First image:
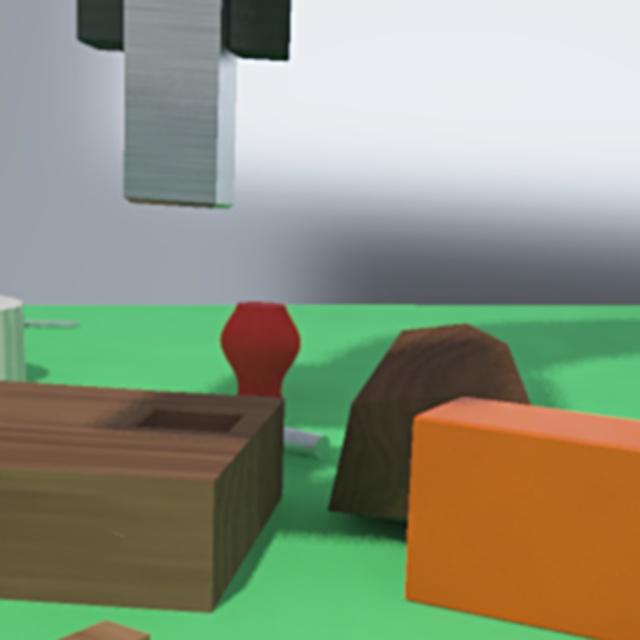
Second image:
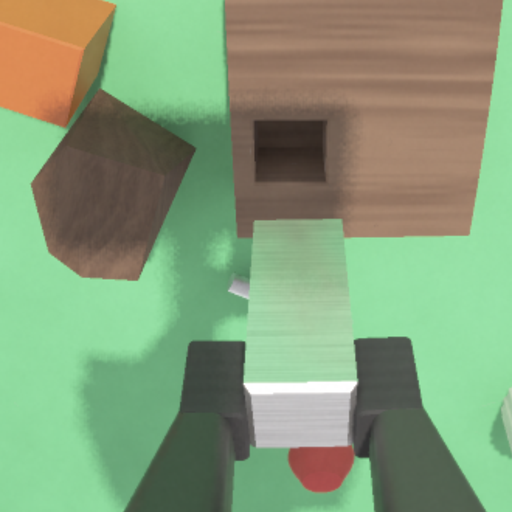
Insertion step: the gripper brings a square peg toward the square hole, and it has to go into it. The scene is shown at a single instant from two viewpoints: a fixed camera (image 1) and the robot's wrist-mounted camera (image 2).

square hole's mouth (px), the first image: (189, 418)
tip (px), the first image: (180, 206)
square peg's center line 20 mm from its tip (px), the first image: (182, 99)
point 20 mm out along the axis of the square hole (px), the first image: (190, 321)
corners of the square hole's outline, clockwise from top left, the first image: (130, 425), (156, 407), (244, 412), (225, 431)
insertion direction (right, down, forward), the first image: [-0.06, 0.97, 0.23]
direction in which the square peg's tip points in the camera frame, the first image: [-0.06, 0.98, 0.20]
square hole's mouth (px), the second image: (290, 153)
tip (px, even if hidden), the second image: (298, 249)
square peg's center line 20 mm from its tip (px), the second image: (299, 319)
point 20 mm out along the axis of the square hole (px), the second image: (290, 195)
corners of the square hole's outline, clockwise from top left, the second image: (253, 121), (327, 121), (325, 183), (255, 184)
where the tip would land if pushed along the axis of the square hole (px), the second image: (296, 148)
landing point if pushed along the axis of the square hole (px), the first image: (179, 419)

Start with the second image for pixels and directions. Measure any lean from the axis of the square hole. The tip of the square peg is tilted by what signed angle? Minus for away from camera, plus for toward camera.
+2°

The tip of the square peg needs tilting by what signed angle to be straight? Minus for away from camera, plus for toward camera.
-2°

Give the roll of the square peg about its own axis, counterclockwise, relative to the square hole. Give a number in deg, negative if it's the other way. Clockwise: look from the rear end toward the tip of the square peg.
1

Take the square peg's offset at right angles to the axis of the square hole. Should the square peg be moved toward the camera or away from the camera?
away from the camera

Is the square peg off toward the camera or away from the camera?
toward the camera

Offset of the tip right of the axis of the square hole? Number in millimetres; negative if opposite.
2

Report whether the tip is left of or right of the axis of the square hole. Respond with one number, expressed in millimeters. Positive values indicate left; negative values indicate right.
-2
